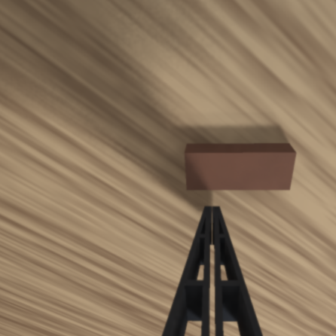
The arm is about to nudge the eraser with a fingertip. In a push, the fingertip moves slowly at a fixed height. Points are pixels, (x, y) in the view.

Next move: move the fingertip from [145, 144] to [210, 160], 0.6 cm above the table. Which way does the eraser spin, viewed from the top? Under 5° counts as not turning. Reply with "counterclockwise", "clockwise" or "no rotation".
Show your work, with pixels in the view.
In the view, it goes mostly right.
The center of mass is at [237, 166].
The push's line passes through the center of mass.
Pushing right, through the center of mass, slides it with almost no turn.
Answer: no rotation
